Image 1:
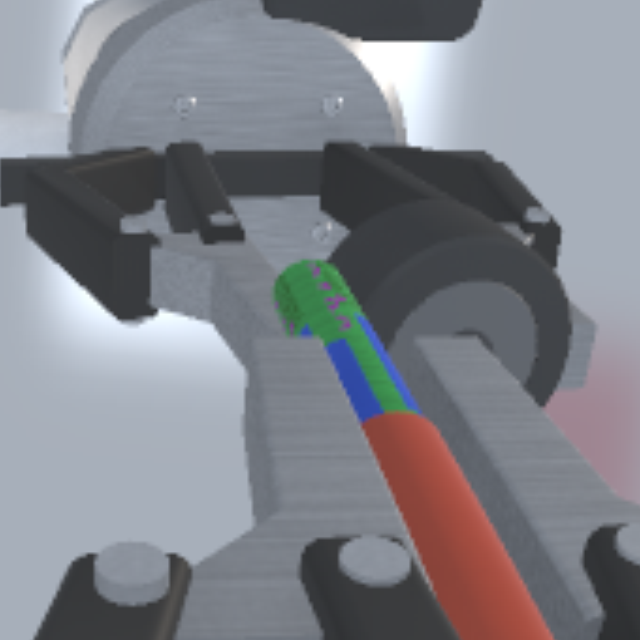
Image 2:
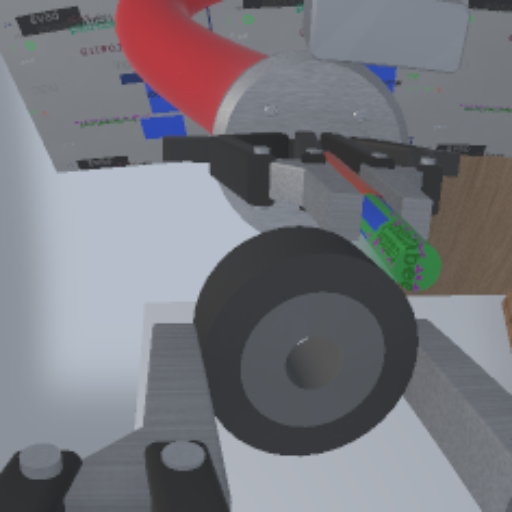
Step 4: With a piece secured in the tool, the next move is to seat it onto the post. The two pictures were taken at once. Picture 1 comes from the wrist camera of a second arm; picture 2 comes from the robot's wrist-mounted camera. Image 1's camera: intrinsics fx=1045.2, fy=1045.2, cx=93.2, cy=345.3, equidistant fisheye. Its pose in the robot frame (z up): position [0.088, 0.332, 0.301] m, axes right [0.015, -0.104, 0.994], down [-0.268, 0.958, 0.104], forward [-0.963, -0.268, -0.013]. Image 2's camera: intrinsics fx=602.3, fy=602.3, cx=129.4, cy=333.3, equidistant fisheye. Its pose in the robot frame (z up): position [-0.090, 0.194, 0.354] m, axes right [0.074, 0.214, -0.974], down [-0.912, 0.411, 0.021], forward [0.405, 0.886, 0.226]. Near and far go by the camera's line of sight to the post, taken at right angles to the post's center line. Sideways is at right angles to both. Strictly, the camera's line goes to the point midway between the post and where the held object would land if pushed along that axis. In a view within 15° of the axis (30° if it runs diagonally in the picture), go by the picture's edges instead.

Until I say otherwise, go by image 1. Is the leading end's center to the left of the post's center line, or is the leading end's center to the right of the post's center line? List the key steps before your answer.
Leading end at (463, 361), post at (308, 293)
Gap along the axis ≈ 2.4 mm
Pushed straight on, it lands at (469, 369)
Its miss has a component of 169.8 px to the right
Scale that way ≈ 7.32 px/mm
Offset = 169.8 / 7.32 = 23.2 mm
=> right
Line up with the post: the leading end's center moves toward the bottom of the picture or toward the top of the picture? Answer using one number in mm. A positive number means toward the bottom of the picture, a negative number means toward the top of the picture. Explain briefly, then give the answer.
Leading end at (463, 361), post at (308, 293)
Gap along the axis ≈ 2.4 mm
Pushed straight on, it lands at (469, 369)
Its miss has a component of 75.6 px toward the bottom of the picture
Scale that way ≈ 7.13 px/mm
Offset = 75.6 / 7.13 = 10.6 mm
=> -10.6
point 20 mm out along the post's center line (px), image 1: (282, 242)
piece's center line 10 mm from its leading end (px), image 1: (433, 331)
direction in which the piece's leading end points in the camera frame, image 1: [0.13, 0.42, -0.90]
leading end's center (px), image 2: (291, 321)
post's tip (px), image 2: (417, 267)
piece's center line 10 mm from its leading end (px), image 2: (305, 346)
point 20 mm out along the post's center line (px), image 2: (455, 312)
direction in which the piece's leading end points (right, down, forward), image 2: [0.01, -0.42, 0.91]
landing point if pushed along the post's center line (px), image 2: (289, 316)
